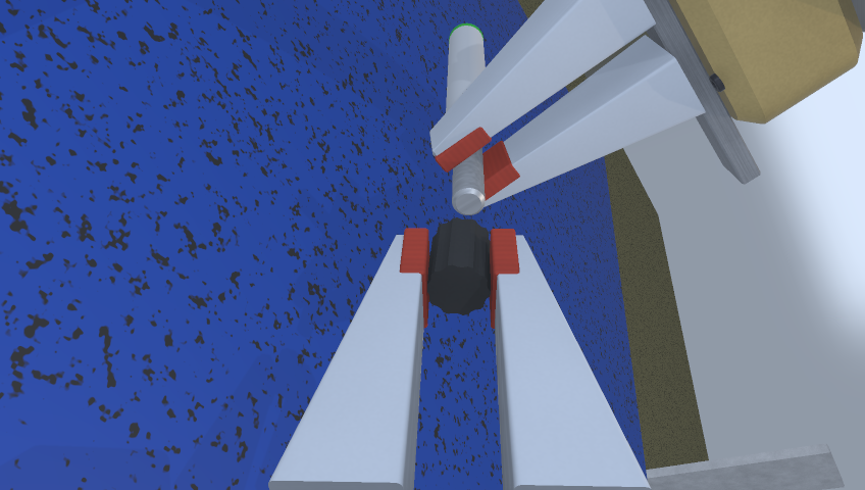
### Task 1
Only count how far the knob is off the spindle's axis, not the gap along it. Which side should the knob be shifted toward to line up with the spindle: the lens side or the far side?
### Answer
the lens side

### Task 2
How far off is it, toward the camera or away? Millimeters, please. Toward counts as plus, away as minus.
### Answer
-1 mm

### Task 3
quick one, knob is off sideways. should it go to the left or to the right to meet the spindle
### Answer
to the right

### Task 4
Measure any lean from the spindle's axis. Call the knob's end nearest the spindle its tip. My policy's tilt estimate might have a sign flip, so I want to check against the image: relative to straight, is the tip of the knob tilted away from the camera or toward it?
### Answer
The tip is tilted away from the camera.

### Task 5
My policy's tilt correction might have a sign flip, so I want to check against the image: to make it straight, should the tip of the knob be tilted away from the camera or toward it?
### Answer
The tip should be tilted toward the camera.

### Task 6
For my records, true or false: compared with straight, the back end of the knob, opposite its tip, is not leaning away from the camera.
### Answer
True

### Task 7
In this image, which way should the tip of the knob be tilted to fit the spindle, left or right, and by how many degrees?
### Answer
Left, 3 degrees
